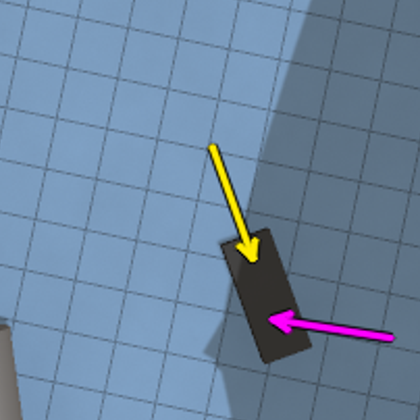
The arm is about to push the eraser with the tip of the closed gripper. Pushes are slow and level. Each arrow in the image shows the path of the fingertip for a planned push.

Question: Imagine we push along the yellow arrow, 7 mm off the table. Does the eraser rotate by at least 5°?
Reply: No.
